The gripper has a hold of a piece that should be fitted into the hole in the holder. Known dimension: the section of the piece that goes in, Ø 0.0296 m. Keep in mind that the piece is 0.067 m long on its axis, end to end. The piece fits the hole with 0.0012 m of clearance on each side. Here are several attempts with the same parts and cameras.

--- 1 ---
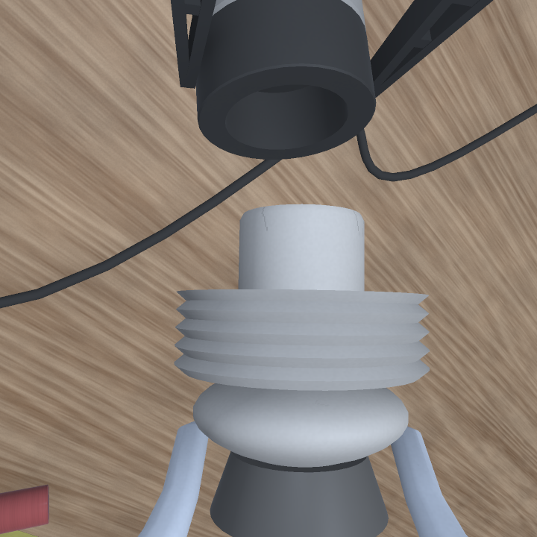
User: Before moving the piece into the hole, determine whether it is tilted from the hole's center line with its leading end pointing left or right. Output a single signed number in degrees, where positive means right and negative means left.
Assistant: 6
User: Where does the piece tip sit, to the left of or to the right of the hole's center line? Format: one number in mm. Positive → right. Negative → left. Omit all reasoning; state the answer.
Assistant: 1.5

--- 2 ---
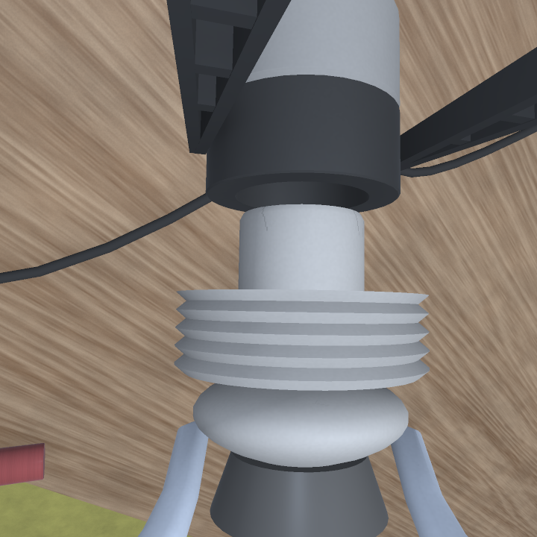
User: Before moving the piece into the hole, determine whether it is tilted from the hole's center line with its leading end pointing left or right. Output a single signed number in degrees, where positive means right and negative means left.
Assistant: 0
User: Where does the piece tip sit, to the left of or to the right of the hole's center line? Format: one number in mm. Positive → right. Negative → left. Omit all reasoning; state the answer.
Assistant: 0.0

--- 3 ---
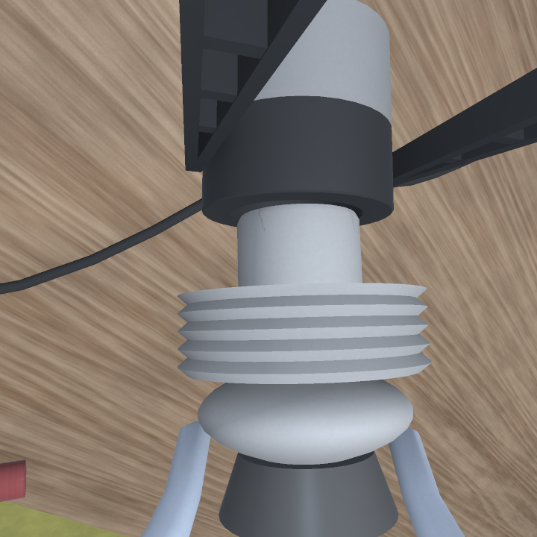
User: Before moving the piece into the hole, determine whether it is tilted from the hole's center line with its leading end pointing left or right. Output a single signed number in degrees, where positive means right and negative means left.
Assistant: -2
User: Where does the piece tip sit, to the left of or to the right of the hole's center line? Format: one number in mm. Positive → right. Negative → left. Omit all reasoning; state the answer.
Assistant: 0.2

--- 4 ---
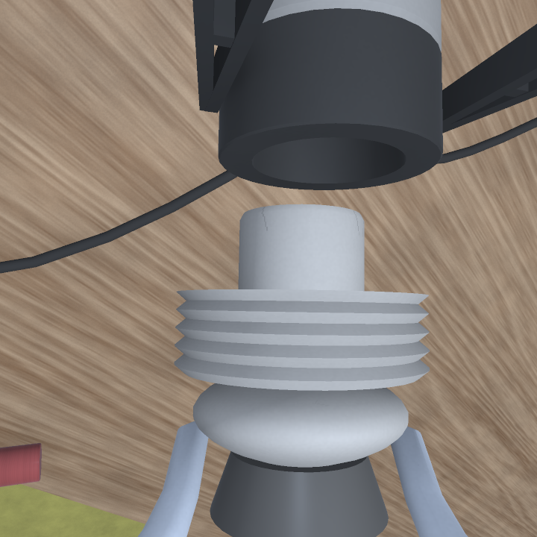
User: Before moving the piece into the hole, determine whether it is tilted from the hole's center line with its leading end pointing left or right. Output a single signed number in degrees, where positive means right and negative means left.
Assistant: 0
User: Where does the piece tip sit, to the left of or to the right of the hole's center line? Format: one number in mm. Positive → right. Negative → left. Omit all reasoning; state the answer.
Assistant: -5.7

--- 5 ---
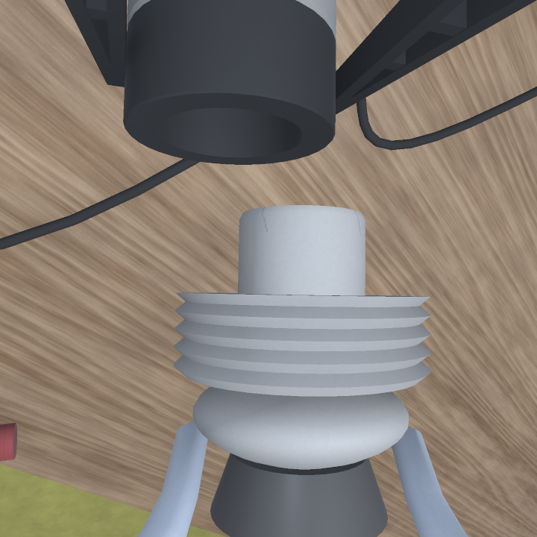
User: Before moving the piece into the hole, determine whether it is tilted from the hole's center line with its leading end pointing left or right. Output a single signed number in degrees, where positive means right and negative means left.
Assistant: 0
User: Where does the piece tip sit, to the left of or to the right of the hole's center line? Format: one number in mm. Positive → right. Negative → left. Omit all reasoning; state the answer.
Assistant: 16.6

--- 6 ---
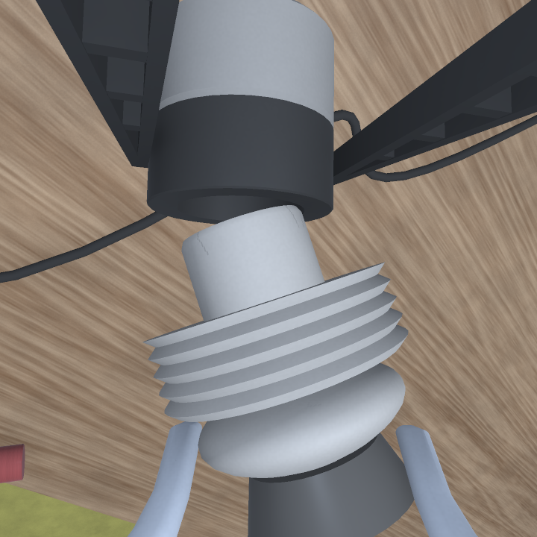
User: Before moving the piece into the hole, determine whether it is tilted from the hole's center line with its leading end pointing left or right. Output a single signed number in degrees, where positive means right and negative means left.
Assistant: -19
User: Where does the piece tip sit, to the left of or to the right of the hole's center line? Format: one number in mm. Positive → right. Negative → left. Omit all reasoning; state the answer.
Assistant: -0.1

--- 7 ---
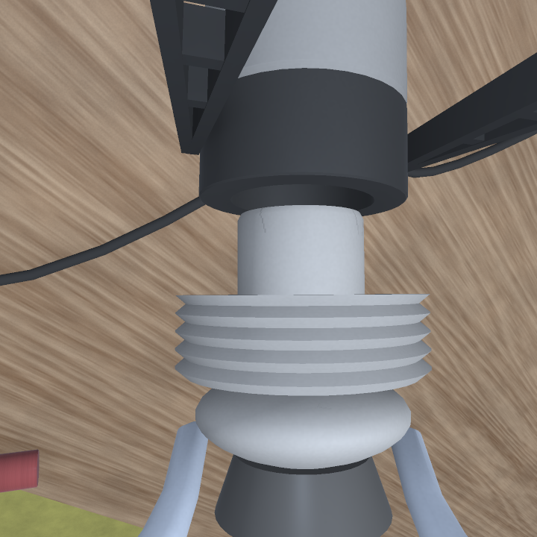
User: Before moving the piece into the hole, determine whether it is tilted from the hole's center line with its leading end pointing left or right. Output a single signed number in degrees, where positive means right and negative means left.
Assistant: -1
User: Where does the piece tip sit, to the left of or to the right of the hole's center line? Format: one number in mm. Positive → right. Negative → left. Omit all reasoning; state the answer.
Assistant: -0.4

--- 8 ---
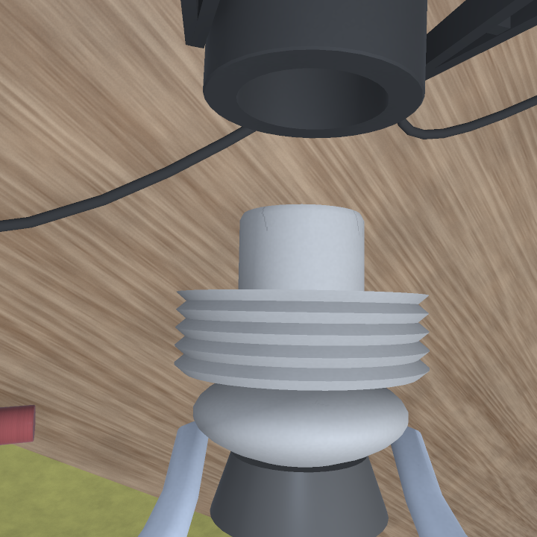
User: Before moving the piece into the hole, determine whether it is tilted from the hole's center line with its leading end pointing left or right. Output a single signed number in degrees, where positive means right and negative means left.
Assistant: -2
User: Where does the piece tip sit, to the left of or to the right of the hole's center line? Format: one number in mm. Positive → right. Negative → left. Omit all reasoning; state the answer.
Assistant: -1.2
